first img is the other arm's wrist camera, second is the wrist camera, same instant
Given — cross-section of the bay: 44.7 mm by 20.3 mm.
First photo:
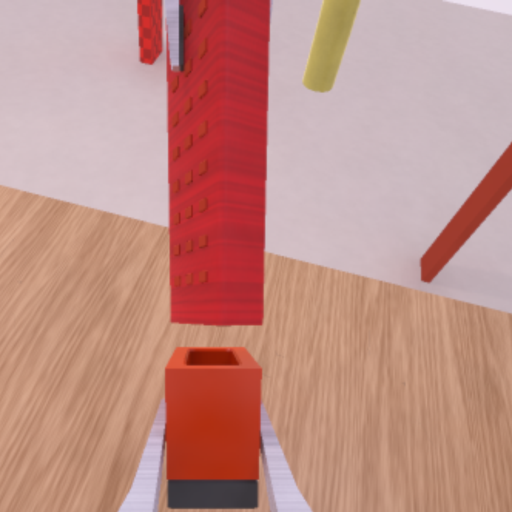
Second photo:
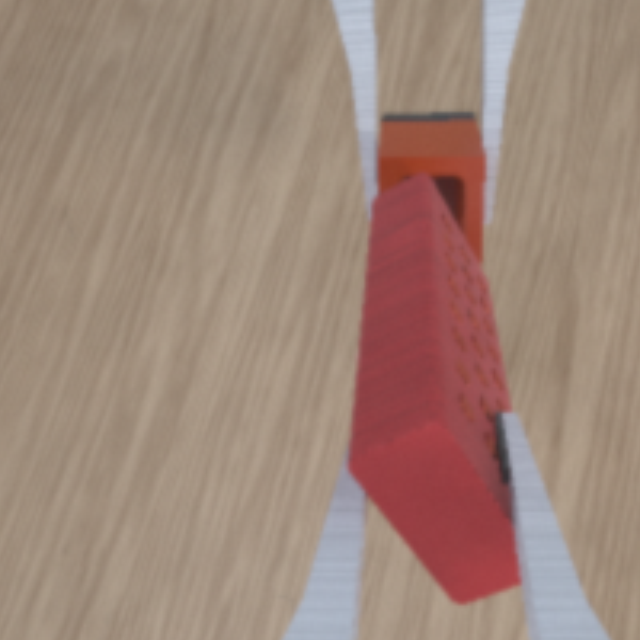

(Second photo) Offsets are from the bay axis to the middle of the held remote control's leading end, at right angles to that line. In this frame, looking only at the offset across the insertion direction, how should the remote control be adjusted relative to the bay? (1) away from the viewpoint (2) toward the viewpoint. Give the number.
1
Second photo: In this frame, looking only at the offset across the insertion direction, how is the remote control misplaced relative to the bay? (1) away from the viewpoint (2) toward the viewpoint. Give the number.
2
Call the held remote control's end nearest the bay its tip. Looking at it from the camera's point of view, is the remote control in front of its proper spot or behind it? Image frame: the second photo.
front
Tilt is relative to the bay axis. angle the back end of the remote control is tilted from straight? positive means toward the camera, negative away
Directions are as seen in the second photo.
-2°
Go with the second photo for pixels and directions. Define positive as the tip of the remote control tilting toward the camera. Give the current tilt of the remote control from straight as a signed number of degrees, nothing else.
2
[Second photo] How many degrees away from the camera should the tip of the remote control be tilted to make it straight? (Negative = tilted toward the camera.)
2°
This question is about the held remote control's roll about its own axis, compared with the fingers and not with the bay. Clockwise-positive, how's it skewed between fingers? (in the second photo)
-28°
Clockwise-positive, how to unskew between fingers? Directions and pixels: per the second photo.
+28°
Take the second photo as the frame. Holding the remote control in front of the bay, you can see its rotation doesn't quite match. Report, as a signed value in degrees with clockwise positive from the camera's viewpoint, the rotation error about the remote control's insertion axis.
-28 degrees
